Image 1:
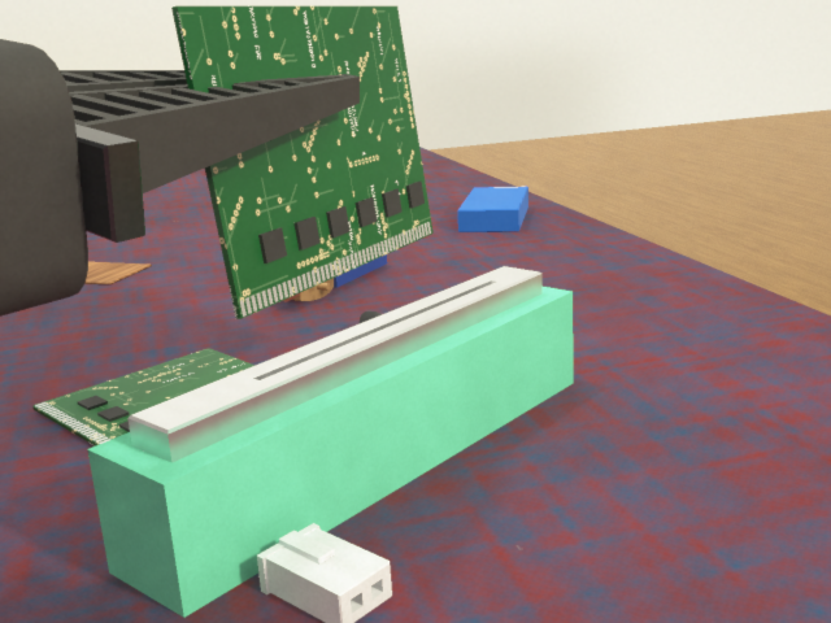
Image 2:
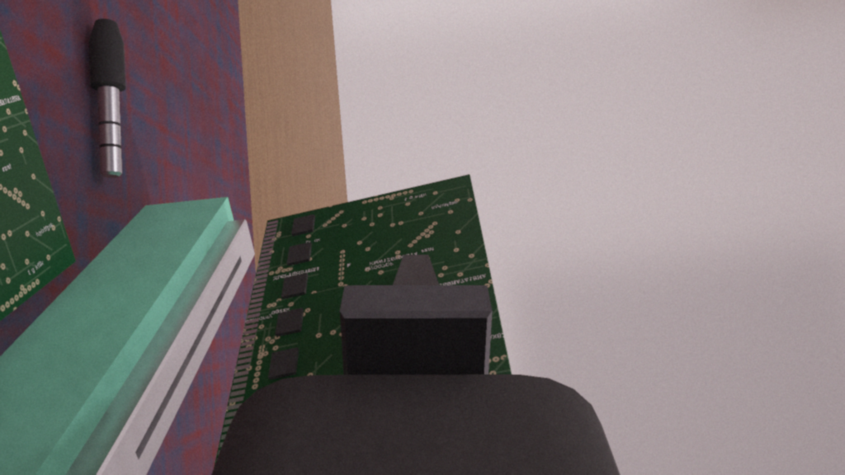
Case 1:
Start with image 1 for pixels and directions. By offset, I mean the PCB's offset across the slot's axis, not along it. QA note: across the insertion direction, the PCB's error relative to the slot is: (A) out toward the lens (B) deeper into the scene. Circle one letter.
A
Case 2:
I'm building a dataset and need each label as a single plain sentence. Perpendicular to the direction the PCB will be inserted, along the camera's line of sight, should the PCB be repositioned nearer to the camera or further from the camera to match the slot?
It should be repositioned further from the camera.
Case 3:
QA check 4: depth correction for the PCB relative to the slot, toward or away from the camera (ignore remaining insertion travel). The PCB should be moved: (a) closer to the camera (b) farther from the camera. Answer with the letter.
b
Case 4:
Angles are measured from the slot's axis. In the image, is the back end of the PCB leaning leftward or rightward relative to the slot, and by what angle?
Leftward, 5°
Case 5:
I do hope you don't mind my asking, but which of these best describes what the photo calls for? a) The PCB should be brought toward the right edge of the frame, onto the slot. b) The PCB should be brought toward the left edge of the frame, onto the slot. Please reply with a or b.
a
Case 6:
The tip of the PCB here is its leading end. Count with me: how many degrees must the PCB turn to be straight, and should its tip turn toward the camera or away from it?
5 degrees, away from the camera.
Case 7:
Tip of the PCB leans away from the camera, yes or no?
No
